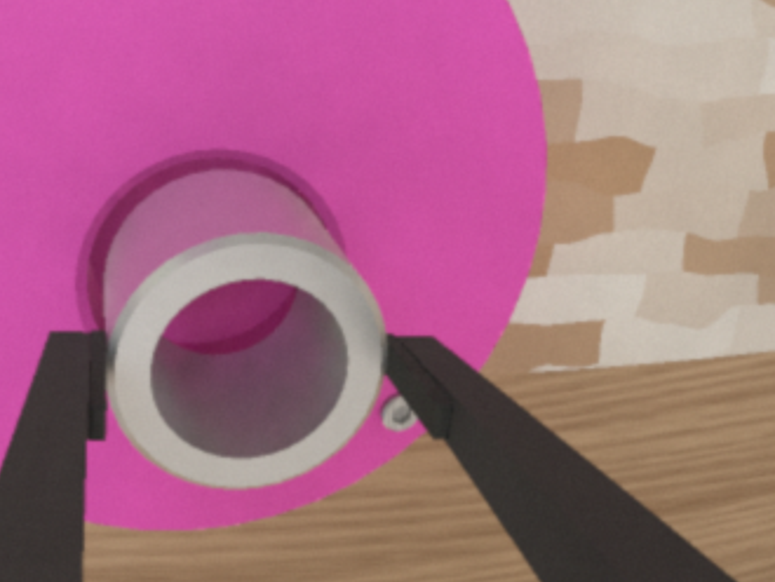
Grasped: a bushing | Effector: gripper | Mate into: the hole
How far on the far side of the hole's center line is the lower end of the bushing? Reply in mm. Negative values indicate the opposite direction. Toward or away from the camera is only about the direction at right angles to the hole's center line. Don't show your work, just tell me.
-2.5

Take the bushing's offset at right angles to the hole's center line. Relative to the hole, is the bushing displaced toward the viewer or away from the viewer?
Toward the viewer

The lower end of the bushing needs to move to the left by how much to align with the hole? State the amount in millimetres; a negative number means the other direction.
1.0

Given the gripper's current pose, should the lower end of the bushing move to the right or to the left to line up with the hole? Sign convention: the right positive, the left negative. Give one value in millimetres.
-1.0

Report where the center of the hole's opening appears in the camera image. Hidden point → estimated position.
(213, 283)

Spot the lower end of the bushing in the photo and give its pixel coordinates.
(219, 282)

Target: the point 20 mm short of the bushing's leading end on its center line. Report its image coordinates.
(237, 335)

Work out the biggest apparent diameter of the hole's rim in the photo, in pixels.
252 px

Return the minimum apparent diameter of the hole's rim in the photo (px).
232 px

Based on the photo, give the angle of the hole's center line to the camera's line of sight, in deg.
21°

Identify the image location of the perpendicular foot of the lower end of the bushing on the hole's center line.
(218, 299)

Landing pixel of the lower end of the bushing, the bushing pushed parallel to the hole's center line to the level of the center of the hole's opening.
(214, 267)
